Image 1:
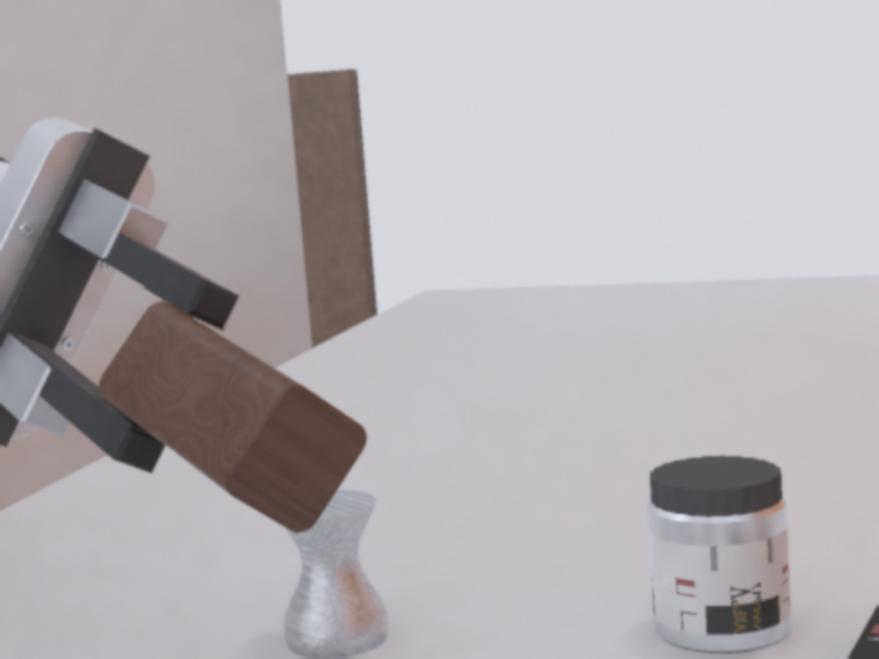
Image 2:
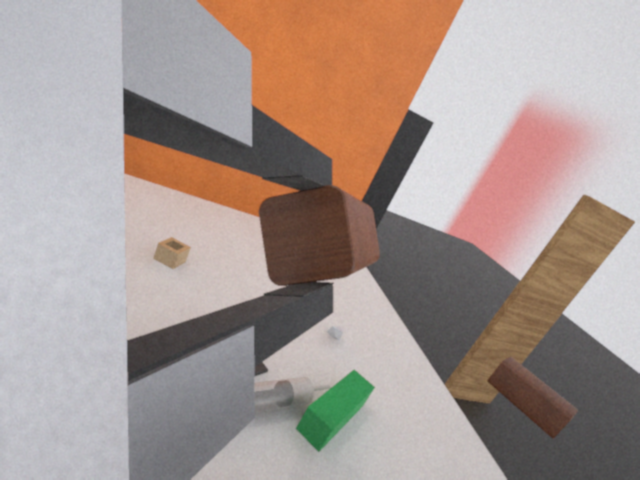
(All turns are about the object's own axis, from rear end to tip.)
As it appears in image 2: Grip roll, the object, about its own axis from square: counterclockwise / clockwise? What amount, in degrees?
Counterclockwise, 8.7°

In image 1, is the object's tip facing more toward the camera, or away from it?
Toward
